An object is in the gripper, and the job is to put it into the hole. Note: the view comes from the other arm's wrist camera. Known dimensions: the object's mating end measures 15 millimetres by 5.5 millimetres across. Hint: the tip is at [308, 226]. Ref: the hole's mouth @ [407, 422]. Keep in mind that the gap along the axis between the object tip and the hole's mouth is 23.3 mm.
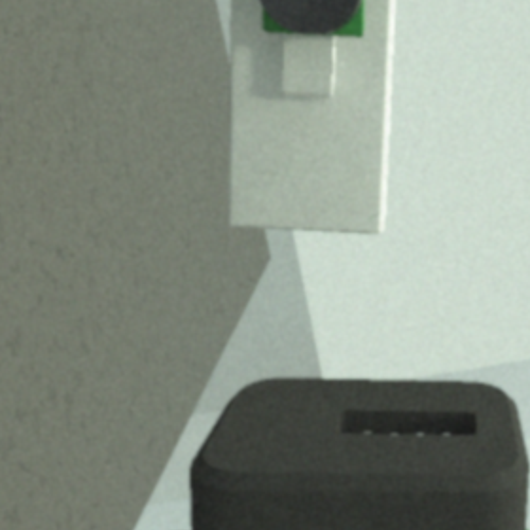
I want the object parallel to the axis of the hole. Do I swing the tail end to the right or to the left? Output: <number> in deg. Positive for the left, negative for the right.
1
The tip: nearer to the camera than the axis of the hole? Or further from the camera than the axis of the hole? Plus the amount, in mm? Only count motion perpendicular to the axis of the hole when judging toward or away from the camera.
3.8 mm nearer
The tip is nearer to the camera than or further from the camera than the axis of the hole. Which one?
nearer
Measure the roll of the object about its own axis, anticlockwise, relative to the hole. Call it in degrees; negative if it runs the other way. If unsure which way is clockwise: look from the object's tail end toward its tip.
2
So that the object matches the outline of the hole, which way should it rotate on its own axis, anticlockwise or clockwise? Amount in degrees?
2 degrees clockwise
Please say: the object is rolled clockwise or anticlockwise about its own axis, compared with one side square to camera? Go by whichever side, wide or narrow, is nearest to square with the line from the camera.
clockwise
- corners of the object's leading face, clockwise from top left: [226, 227], [238, 217], [384, 225], [382, 235]
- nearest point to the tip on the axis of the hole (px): [413, 220]
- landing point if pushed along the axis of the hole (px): [307, 439]
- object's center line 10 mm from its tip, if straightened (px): [309, 127]
